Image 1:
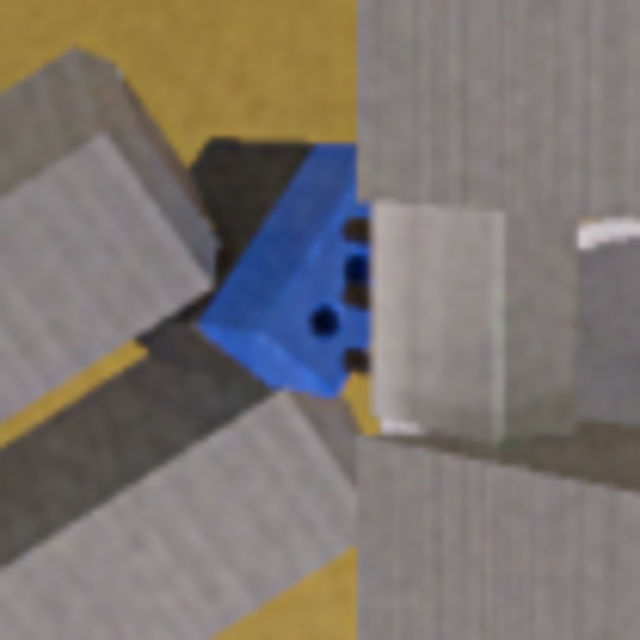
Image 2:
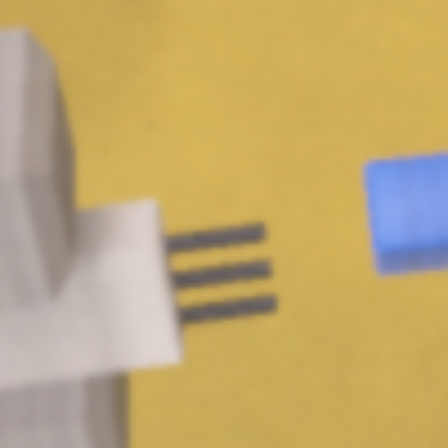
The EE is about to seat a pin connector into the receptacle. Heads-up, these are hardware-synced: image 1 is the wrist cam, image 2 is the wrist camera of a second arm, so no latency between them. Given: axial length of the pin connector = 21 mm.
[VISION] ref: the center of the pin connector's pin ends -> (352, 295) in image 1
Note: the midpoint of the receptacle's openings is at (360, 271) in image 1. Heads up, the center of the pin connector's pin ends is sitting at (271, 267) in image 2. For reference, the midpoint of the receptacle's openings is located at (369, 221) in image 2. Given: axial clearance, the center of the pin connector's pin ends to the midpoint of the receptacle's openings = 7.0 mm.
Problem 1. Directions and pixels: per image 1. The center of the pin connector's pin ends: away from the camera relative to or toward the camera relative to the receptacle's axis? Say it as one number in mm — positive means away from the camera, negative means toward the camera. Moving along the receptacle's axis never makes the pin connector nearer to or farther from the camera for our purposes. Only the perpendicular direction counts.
-4.1
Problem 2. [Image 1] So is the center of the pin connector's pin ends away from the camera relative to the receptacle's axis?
no
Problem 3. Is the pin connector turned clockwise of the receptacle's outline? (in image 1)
No.
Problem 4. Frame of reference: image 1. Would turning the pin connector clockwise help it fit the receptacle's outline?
Yes.
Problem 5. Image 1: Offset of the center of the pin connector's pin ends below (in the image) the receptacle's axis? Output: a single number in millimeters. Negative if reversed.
1.4
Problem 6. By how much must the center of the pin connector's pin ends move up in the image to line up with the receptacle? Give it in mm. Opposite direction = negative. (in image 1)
1.4
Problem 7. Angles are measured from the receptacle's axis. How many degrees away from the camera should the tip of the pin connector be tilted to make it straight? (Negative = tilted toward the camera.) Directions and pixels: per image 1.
-2°
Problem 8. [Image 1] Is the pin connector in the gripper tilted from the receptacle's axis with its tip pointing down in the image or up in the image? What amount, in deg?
0 degrees
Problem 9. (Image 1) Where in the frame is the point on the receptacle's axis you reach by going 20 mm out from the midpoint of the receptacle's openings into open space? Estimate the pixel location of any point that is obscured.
(545, 292)
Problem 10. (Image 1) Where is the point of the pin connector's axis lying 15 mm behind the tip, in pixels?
(483, 315)
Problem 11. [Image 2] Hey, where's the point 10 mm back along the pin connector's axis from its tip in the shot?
(123, 288)
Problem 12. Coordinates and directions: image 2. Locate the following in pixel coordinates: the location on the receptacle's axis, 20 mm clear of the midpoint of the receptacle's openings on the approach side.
(81, 253)
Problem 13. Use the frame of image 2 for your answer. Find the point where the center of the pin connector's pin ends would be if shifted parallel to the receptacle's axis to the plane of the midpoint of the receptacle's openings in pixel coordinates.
(373, 256)
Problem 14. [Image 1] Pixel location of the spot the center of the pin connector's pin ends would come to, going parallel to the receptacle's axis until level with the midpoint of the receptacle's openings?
(293, 287)
